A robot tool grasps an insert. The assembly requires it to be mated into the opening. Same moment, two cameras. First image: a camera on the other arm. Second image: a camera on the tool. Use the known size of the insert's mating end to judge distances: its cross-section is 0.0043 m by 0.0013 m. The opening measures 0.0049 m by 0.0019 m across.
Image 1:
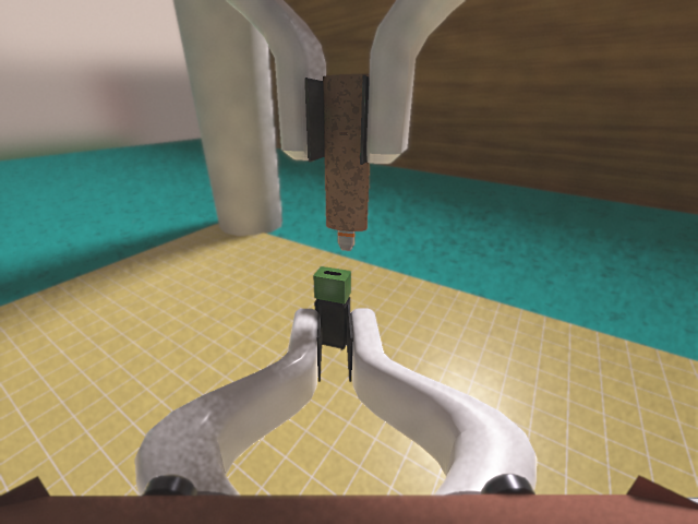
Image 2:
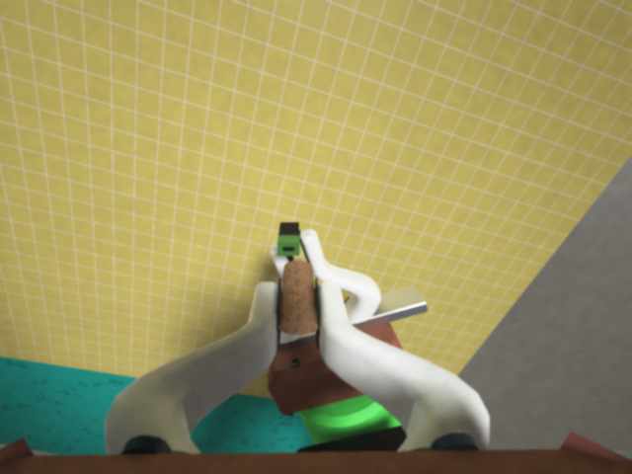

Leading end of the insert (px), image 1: [346, 250]
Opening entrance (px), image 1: [332, 273]
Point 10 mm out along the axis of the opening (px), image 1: [332, 238]
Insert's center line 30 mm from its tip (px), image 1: [347, 116]
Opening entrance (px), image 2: [288, 249]
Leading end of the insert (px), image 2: [298, 259]
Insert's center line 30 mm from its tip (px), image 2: [298, 309]
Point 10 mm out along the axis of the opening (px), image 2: [287, 261]
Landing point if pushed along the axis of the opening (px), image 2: [298, 250]
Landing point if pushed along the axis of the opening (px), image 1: [345, 276]
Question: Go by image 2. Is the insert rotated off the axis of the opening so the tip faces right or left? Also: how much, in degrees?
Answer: Right, 0.3°
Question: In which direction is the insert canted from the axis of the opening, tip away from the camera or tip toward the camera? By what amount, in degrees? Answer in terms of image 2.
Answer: Away, 0.5°
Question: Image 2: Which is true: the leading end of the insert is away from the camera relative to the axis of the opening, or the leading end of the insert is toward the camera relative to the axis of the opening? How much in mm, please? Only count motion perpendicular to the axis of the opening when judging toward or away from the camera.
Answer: Away, 0.5 mm
